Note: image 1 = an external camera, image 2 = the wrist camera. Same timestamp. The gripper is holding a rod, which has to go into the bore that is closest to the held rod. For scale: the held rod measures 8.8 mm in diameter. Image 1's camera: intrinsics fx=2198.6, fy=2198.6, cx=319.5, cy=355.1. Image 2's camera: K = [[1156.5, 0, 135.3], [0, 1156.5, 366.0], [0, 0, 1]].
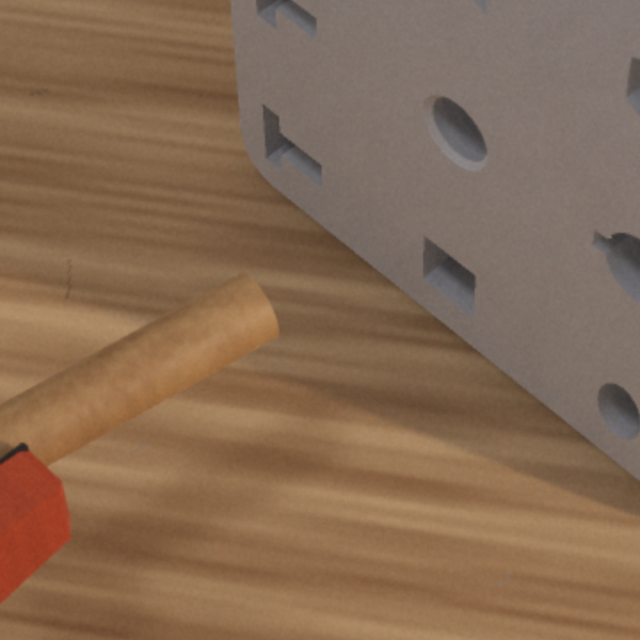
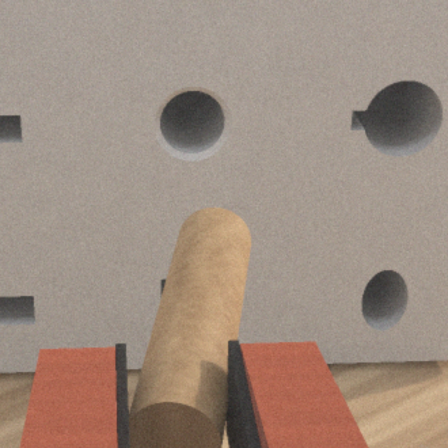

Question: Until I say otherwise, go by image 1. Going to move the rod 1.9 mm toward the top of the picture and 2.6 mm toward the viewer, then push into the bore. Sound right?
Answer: No. Swing the rod's tail end 8° toward the bottom of the picture and 5° toward the viewer, pivoting on its tip. Then make that move, and push it straight in.
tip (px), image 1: [258, 305]
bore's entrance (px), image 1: [454, 133]
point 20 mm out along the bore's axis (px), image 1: [338, 222]
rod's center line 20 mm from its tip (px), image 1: [114, 385]
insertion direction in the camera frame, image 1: [0.72, -0.58, 0.38]
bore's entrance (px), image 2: [192, 124]
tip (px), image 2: [214, 241]
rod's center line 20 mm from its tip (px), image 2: [198, 319]
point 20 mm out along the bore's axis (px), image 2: [203, 174]
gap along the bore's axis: 33.7 mm
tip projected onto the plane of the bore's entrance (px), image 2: [195, 146]
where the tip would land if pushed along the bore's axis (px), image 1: [456, 151]
